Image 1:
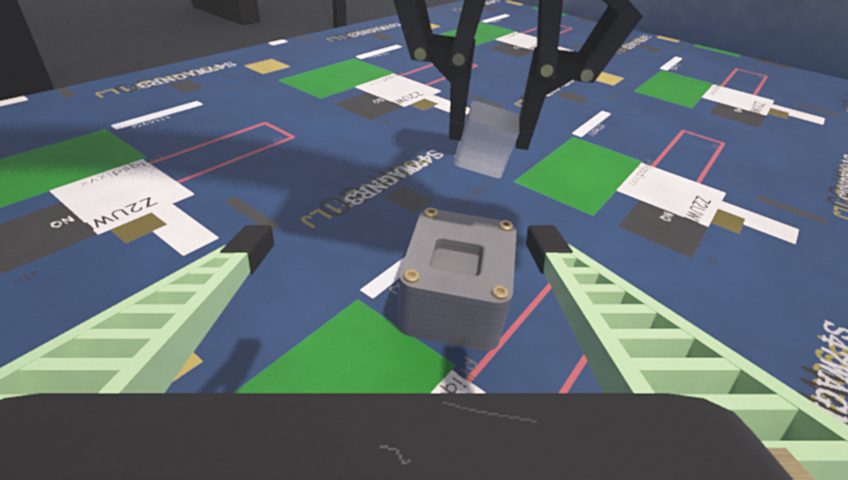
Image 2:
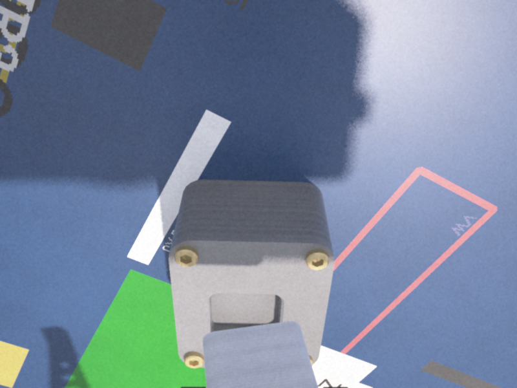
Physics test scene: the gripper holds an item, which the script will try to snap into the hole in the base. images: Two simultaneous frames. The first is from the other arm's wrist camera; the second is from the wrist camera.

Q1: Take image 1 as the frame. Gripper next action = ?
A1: Swing the item's tail end 9.5 deg left, pivoting on its leading end. Move the item 2.8 mm left and 28.4 mm closer to the camera. Then guide it straight in.

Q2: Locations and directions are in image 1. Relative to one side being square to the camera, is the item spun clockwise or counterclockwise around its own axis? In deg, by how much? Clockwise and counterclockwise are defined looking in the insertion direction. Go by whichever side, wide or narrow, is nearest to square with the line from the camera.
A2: counterclockwise, 5.8 deg
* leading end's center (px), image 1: (479, 160)
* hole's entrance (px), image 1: (457, 255)
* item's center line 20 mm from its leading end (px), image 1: (493, 121)
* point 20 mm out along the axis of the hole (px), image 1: (463, 220)
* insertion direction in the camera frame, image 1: [-0.08, 0.78, 0.62]
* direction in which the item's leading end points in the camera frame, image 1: [-0.24, 0.75, 0.62]
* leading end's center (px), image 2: (252, 357)
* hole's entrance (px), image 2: (244, 319)
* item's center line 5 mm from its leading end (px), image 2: (255, 375)
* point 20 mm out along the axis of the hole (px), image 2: (243, 373)
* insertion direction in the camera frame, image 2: [0.00, -0.58, 0.82]
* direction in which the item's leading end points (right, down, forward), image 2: [-0.17, -0.57, 0.81]
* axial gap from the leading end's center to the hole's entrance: 35.0 mm
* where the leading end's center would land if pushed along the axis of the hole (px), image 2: (253, 256)
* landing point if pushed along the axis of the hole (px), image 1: (468, 221)
